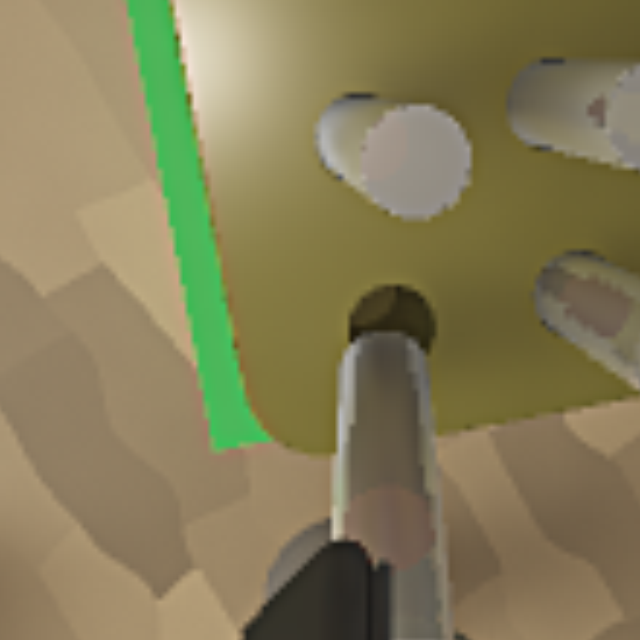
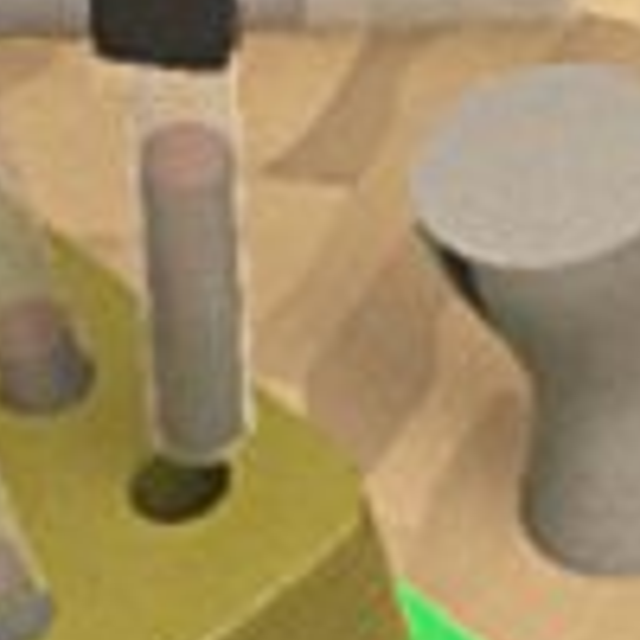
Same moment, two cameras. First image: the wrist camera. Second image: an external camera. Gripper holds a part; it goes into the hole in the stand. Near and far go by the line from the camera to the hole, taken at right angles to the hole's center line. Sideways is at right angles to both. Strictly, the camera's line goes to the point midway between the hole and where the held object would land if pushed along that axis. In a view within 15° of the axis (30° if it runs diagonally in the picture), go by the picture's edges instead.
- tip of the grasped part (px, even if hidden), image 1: (384, 370)
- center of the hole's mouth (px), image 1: (392, 328)
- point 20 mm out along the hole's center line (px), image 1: (412, 353)
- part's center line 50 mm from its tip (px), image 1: (387, 522)
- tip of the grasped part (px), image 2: (201, 431)
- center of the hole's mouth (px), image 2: (180, 484)
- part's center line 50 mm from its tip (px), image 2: (186, 165)
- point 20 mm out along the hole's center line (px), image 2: (142, 383)
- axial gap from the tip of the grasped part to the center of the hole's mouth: 9.5 mm
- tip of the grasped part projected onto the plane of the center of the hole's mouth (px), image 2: (219, 478)
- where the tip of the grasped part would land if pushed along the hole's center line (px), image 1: (376, 357)

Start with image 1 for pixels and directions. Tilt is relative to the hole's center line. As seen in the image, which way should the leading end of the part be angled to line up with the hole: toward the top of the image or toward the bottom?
bottom

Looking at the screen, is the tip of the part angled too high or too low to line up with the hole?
Too high

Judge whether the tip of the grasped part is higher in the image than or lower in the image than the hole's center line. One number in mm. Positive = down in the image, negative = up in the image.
4.1

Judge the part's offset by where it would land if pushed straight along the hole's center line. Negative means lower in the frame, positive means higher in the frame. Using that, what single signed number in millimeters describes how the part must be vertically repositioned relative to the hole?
+4.1 mm
